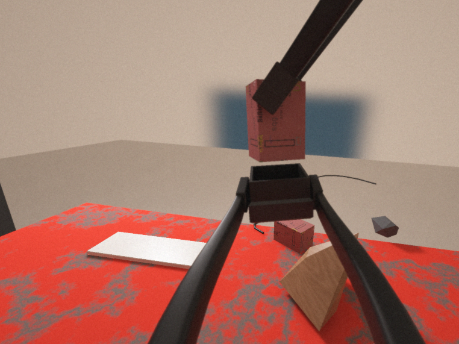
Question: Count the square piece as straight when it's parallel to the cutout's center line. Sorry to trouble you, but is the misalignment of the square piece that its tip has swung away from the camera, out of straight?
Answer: No

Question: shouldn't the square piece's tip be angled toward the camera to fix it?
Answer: no
